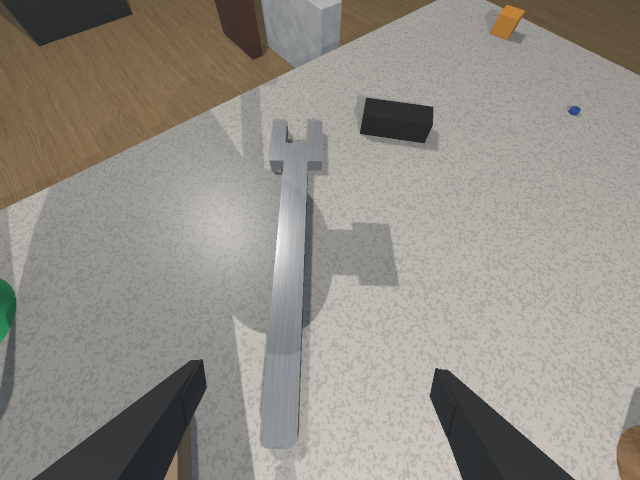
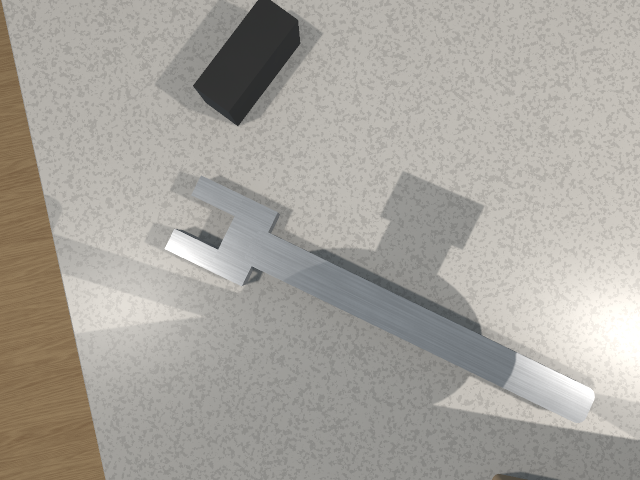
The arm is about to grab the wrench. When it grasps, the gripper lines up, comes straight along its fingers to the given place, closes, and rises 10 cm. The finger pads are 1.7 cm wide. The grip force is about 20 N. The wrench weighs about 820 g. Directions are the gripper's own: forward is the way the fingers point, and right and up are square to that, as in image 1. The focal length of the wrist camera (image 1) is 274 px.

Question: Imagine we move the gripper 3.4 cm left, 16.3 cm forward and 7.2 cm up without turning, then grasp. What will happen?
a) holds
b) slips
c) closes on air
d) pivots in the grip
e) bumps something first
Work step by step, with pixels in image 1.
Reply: Open fingertips: [233, 176] and [345, 179]
Their height above the table: 1.4 cm
Way in: clear.
The fingers overlap it by 0.8 cm from their tips.
Width at the pads: 2.3 cm
Once gripped, the pads press on it about 5° from head-on.
Weight: about 820 g
Center of mass: [292, 231]
That's more twist than the pads can resist.
Answer: d

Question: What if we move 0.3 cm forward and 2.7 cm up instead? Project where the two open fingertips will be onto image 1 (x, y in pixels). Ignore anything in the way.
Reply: [201, 321] and [439, 330]

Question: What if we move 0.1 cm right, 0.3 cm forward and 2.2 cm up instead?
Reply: [204, 329] and [438, 338]

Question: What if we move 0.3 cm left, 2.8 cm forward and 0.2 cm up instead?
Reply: [219, 331] and [408, 338]

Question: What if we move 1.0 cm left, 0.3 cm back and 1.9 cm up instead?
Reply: [174, 344] and [418, 353]
